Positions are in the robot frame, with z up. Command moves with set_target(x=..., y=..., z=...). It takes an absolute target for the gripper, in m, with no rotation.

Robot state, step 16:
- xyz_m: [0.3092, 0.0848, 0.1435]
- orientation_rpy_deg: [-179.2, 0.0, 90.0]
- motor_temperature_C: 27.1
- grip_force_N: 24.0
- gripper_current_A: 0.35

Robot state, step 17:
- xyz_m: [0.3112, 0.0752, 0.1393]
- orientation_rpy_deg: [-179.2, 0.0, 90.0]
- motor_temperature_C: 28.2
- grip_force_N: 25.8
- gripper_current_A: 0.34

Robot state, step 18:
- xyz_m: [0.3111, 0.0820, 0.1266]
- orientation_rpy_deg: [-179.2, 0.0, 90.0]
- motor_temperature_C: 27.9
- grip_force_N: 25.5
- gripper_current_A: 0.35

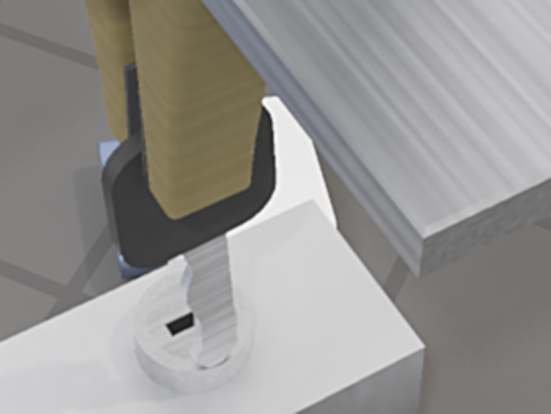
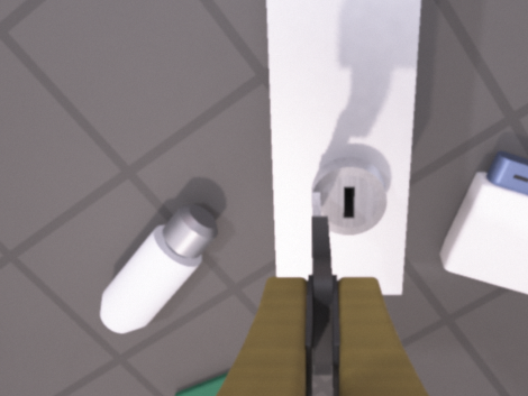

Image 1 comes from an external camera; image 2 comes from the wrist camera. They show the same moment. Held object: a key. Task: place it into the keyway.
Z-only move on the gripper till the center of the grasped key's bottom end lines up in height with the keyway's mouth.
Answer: set_target(x=0.3111, y=0.0820, z=0.1264)
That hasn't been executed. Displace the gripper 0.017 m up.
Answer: set_target(x=0.3111, y=0.0820, z=0.1436)
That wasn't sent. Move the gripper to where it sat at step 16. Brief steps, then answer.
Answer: Now at [0.3111, 0.0820, 0.1266]
Move by [-0.0019, 0.0028, 0.0169]
x: 0.3111 - 0.0019 = 0.3092
y: 0.0820 + 0.0028 = 0.0848
z: 0.1266 + 0.0169 = 0.1435
Answer: set_target(x=0.3092, y=0.0848, z=0.1435)
